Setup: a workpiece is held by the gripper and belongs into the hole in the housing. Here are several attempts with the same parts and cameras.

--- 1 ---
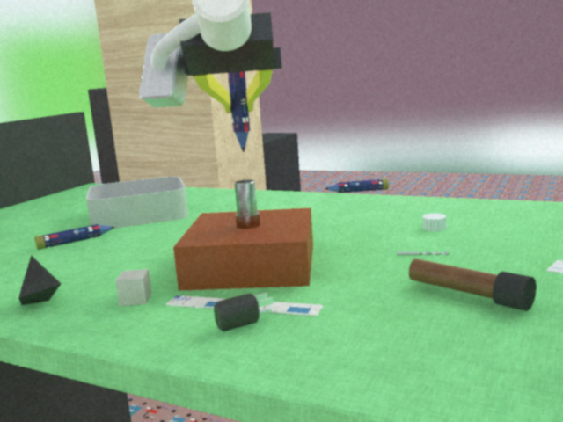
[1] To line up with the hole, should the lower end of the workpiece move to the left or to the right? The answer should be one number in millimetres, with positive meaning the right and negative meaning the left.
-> -2
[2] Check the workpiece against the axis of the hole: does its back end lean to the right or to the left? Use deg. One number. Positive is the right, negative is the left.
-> 0
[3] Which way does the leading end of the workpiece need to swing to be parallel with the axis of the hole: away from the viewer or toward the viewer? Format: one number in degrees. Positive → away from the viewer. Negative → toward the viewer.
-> 0
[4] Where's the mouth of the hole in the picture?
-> x=244, y=181

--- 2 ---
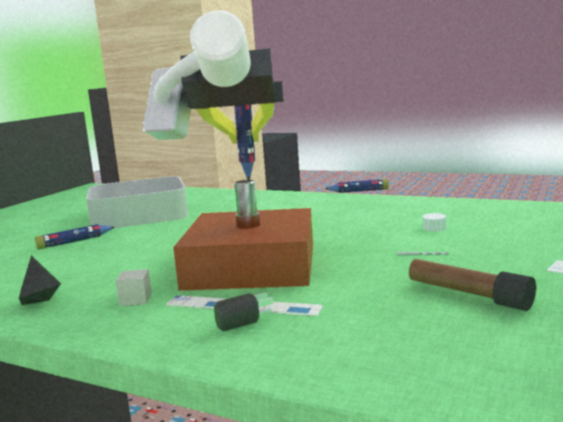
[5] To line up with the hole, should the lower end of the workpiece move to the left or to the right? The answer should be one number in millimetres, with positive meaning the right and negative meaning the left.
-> -5
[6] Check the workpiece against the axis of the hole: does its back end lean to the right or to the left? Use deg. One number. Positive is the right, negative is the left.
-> 0
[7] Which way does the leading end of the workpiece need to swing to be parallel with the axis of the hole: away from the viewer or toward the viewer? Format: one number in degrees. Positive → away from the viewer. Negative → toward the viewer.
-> -2
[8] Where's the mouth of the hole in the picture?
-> x=244, y=181

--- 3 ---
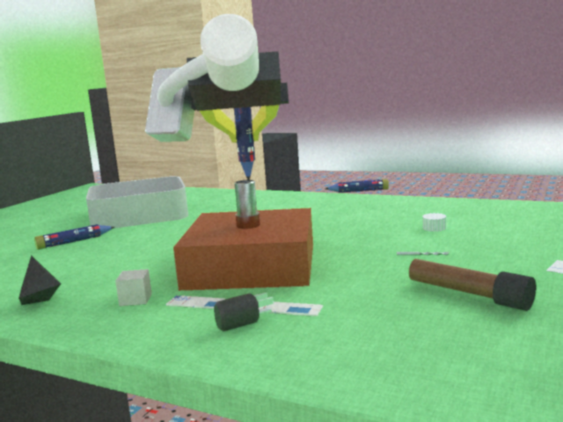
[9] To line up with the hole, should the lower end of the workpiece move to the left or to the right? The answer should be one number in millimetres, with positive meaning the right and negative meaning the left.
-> -5
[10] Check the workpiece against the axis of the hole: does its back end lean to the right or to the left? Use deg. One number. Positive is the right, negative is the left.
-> 0
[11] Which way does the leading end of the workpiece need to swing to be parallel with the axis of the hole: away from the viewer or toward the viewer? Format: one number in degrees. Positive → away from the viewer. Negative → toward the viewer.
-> 0
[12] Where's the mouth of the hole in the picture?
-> x=244, y=181

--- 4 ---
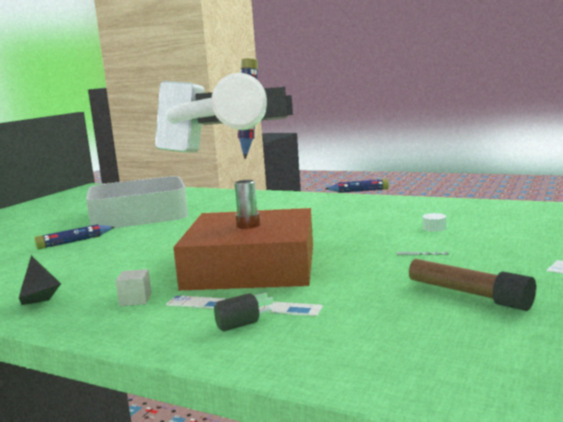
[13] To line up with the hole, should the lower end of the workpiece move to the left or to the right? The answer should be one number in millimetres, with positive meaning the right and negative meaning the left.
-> -3
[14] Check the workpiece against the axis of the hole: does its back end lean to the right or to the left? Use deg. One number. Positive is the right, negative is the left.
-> 8
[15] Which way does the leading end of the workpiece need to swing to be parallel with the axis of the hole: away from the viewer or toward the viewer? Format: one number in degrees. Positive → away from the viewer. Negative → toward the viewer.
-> 9
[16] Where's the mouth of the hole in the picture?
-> x=244, y=181

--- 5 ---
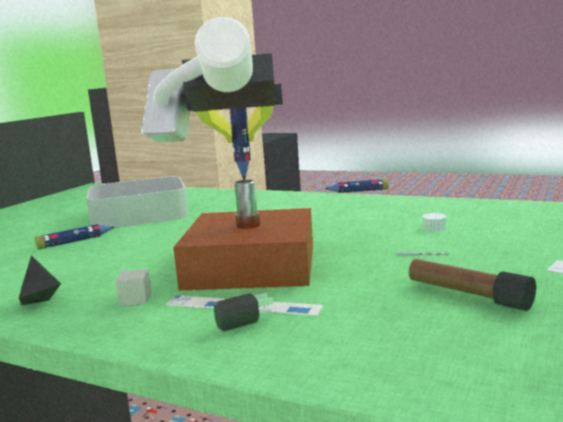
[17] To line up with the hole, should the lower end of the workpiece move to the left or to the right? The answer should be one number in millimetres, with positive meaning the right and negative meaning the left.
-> 0
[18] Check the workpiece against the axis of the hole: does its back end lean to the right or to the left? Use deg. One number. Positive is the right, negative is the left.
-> 0
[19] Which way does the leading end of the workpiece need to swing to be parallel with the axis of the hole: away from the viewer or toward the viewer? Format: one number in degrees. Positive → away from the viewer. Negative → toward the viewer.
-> -1
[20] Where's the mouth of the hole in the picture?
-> x=244, y=181

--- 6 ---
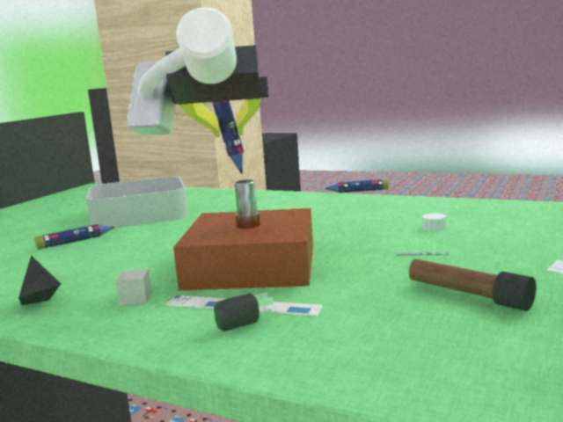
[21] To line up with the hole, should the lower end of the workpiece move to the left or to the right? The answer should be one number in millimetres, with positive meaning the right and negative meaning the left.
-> 2
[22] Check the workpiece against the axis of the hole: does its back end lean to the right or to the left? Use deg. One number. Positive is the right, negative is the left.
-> -11
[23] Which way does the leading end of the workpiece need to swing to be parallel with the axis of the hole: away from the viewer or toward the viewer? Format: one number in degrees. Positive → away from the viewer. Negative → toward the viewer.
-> 1
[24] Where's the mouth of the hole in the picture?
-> x=244, y=181

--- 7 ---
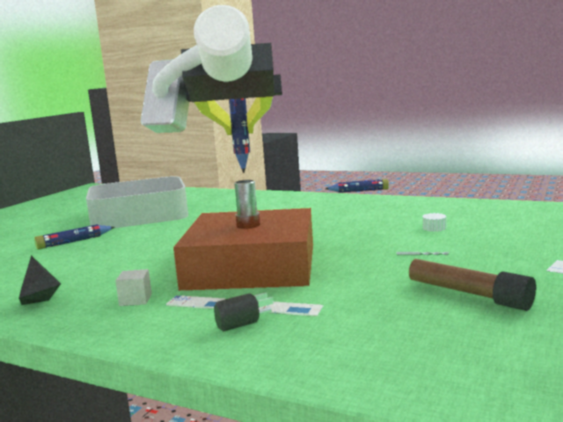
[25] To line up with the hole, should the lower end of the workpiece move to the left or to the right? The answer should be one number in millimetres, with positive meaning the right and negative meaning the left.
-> 0
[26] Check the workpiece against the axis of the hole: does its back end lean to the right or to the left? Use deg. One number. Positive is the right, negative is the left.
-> 0
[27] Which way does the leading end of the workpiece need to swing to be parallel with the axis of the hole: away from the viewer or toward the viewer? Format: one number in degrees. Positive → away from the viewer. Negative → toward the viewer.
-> 0
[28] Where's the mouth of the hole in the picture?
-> x=244, y=181

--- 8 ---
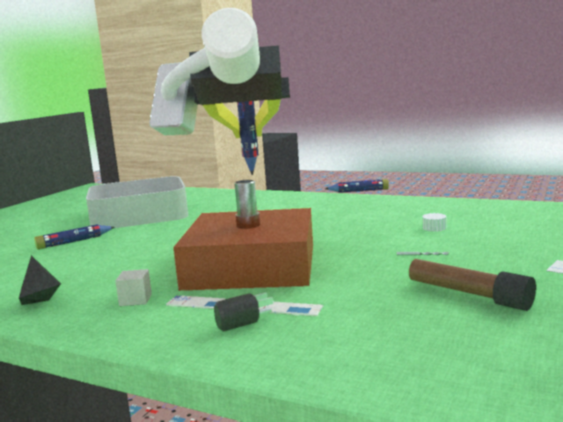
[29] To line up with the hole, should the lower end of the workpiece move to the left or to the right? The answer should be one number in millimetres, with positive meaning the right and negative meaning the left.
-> -9
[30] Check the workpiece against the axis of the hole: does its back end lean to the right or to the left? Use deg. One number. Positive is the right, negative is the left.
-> 0
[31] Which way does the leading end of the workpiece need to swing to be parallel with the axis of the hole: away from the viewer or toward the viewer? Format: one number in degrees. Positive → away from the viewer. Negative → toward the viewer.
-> -7
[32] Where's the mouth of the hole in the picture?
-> x=244, y=181
